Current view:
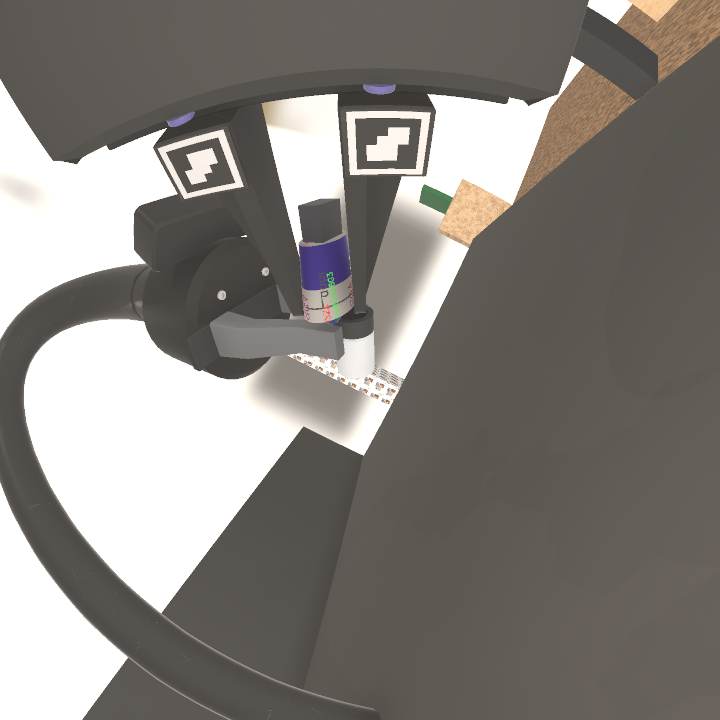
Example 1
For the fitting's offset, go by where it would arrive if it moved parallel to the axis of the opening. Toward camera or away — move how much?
6.9 mm away from the camera.
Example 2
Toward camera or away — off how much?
6.9 mm toward the camera.
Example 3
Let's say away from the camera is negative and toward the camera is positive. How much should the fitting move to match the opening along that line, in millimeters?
-6.9 mm
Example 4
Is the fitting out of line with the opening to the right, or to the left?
left
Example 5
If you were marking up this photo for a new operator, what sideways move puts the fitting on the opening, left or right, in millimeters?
Right, 8.8 mm
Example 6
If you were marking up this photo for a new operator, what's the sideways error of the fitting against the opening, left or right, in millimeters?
Left, 8.8 mm
